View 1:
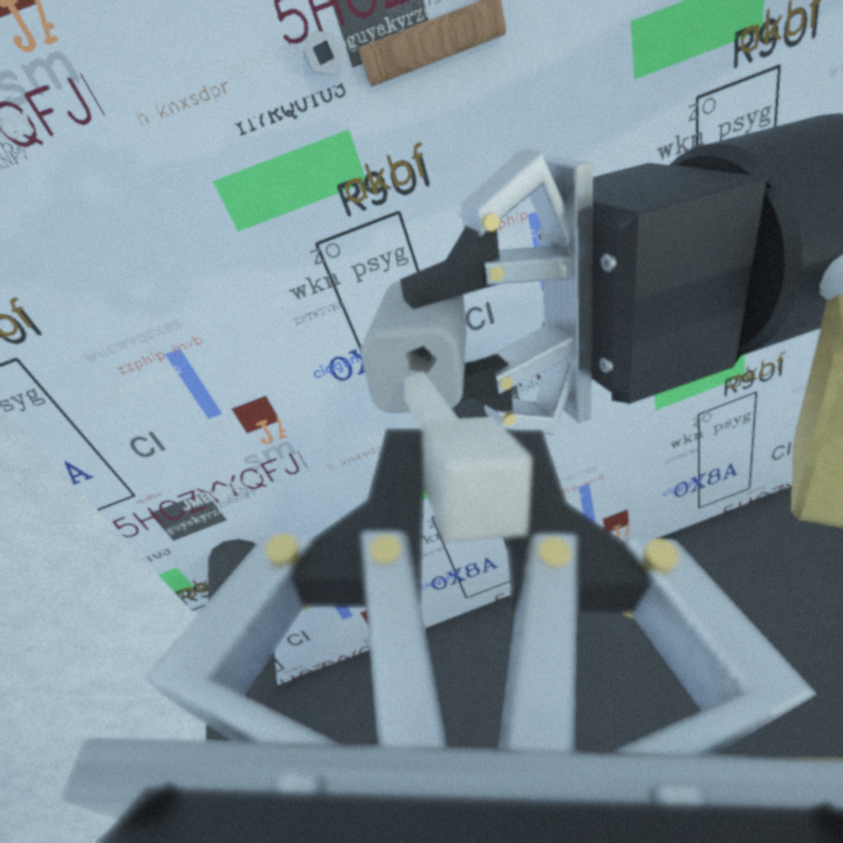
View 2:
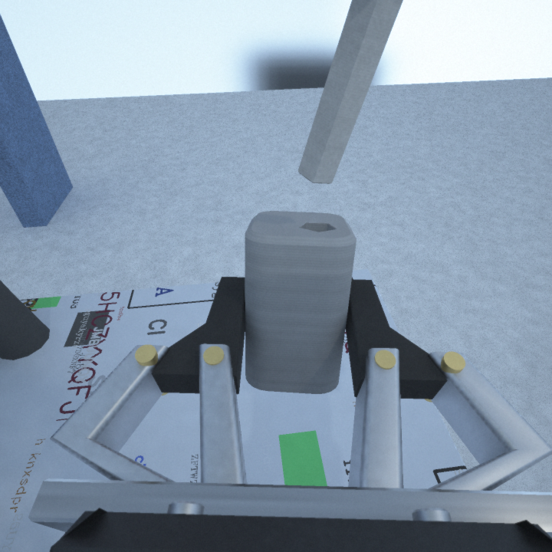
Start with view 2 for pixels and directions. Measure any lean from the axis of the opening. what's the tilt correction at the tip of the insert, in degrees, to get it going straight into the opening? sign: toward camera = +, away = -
+15.8°
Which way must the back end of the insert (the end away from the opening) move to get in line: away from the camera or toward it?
Away from the camera
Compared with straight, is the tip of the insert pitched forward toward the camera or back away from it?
The tip is pitched back away from the camera.
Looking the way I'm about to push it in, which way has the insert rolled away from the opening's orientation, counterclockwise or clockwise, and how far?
Clockwise, 7.3°.
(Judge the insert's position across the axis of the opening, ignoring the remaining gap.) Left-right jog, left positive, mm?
-2 mm
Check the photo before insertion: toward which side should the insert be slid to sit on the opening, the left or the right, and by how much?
The right, 2 mm
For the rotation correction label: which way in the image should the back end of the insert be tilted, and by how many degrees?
Left, 14.8°
